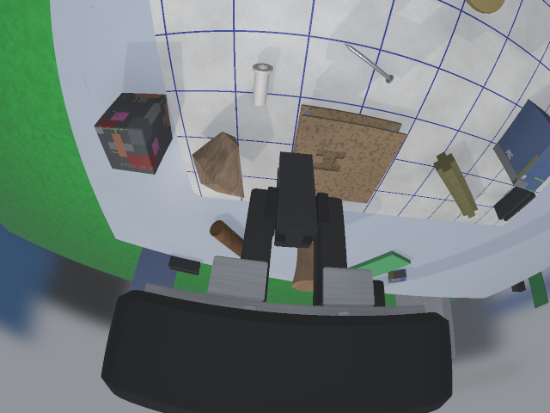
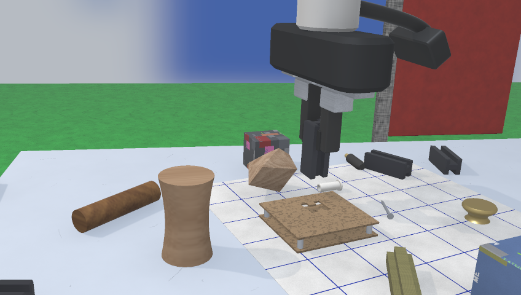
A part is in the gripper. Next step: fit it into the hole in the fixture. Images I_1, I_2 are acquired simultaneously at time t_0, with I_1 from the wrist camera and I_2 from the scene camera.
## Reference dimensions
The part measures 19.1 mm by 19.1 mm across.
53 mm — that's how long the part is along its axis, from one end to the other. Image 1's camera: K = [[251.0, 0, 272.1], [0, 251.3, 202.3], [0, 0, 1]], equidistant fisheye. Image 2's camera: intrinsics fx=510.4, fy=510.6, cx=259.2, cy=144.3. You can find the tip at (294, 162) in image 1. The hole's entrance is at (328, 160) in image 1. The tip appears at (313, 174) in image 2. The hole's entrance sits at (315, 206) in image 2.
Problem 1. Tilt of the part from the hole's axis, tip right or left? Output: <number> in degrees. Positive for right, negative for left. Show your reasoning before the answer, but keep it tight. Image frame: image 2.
Tip at (313, 174)
50 mm back along its center line: (318, 124)
If it were straight, that would be at (317, 124)
The difference has a component of 1.0 px right
At about 1.09 px/mm, that's 1.0 / 1.09 = 0.9 mm
Its rear end leans asin(0.9 / 50) = 1° that way, so its tip points left
So: -1
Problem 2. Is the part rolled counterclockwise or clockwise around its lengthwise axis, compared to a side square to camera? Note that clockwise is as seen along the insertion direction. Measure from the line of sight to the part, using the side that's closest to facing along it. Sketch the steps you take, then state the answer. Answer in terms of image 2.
Across its tip, its midline runs from (305, 176) to (321, 173)
Square to the camera, that would run from (304, 174) to (322, 175)
So it's rolled about 33° counterclockwise
So: counterclockwise
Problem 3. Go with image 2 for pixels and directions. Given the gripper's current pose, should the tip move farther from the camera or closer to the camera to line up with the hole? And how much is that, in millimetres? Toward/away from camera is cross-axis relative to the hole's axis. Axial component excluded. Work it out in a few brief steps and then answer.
Image 2: tip at (313, 174), hole at (315, 206)
Image 1: tip at (294, 162), hole at (328, 160)
Let g be the gap along the axis, d the offset away from image 2's camera, and s the offset to the right in image 2
s ≈ -3.7 mm
In image 2 it looks 29.6 mm out along the axis: 0.91 g + 0.41 d = 29.6
In image 1 it looks -0.7 mm out along the axis: 0.71 g - 0.55 d - 0.45 s = -0.7
Solving: g = 19.3 mm, d = 29.3 mm
So: 29.3 mm closer
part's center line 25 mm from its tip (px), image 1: (294, 195)
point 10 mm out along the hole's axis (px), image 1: (329, 171)
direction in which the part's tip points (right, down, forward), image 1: [0.04, -0.82, 0.57]
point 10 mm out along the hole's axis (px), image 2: (316, 196)
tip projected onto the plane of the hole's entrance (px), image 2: (312, 193)
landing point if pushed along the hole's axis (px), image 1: (294, 142)
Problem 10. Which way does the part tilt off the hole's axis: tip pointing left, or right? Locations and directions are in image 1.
left
